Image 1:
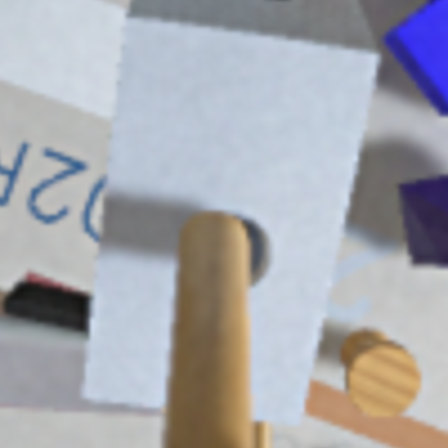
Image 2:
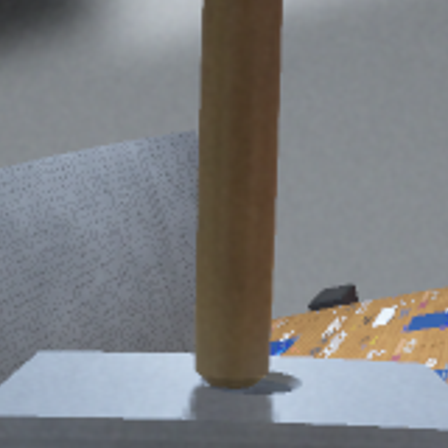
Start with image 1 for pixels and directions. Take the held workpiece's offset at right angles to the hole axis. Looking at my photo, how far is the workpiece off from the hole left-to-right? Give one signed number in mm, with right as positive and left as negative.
-1.1 mm
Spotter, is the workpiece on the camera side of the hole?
Yes
